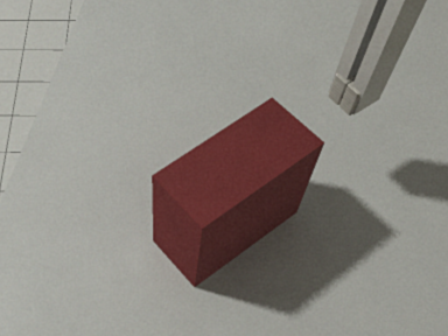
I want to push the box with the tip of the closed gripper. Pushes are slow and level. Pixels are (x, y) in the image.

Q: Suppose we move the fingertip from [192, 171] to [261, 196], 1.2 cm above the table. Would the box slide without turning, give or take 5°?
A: No
